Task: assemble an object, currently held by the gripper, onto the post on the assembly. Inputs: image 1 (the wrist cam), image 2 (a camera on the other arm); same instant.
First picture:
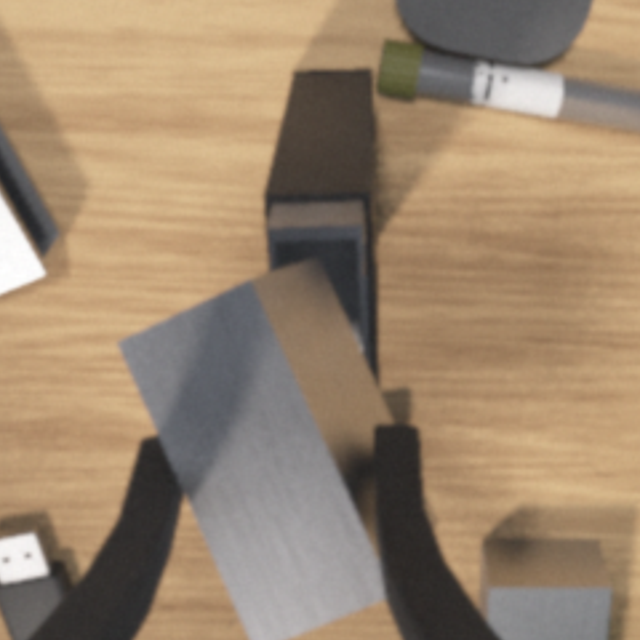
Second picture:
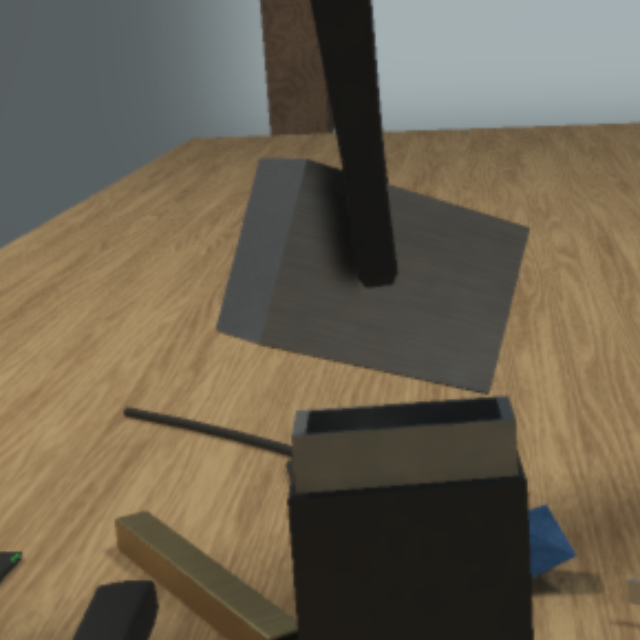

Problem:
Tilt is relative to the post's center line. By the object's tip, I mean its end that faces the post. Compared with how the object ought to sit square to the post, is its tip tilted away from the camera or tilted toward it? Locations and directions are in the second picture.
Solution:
Toward it

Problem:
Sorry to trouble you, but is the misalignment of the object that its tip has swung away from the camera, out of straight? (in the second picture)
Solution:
No

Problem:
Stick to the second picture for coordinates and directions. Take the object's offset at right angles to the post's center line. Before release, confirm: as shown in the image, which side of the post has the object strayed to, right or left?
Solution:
Left

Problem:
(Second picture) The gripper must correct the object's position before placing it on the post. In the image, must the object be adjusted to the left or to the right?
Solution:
To the right

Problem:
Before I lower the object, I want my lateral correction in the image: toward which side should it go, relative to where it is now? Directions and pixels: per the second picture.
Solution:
The right.

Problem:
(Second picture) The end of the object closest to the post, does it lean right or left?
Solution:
It leans left.

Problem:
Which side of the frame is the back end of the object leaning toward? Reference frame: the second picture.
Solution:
Right

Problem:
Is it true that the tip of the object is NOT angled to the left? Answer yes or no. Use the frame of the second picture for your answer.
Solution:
no
